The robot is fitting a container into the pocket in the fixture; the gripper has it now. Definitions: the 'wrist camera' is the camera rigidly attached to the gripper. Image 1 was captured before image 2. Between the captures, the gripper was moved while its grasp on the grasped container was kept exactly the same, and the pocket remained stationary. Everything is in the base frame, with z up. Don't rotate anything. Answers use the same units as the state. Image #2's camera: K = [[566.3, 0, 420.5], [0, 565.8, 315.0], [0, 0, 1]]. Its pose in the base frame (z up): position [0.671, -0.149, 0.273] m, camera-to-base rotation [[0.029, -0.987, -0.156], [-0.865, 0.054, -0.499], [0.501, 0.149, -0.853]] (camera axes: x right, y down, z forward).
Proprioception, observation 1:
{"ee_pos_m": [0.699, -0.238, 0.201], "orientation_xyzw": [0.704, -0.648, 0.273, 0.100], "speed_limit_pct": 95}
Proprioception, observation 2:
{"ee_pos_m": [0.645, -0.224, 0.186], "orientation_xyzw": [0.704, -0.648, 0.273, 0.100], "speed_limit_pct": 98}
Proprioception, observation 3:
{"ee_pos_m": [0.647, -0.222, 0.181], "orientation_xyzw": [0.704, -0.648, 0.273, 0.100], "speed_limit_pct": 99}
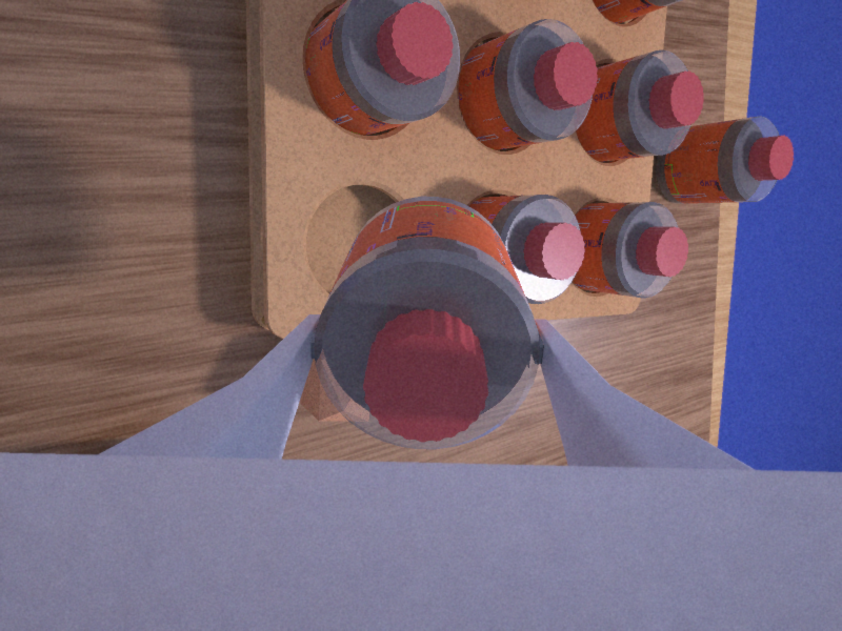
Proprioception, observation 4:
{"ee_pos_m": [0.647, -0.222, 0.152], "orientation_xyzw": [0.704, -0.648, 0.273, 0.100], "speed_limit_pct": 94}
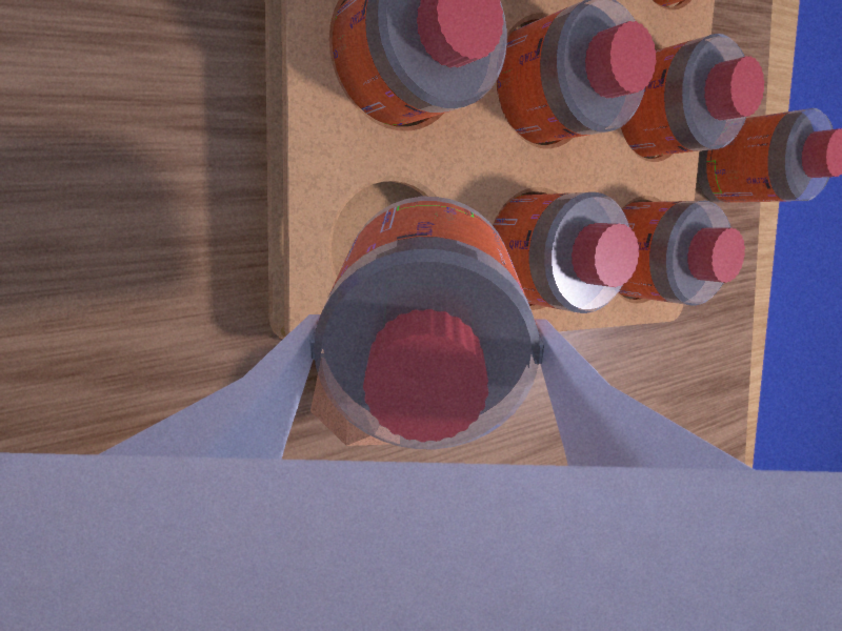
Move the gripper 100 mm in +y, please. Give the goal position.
[0.647, -0.122, 0.152]

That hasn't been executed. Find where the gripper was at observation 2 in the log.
[0.645, -0.224, 0.186]
